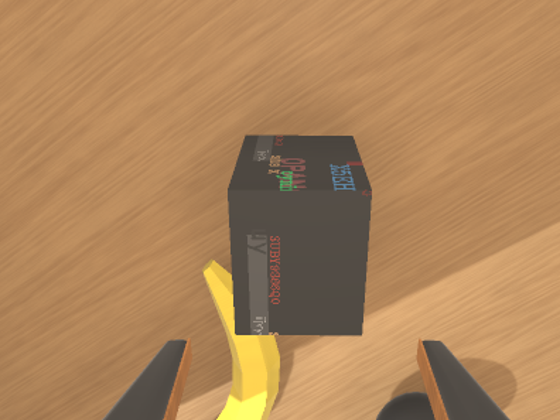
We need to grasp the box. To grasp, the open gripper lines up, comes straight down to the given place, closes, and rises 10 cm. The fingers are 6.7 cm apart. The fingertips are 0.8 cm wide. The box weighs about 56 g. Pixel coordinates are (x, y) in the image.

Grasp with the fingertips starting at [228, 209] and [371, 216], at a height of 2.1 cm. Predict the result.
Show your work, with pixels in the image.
Way in: clear.
The fingers overlap it by 4.7 cm from their tips.
Width at the pads: 5.1 cm
Once gripped, the pads press on it head-on.
Weight: about 56 g
Center of mass: [298, 227], 0.2 cm horizontally from the middle of where it's gripped
The pads can hold that.
Answer: It's held firmly, and lifts cleanly.
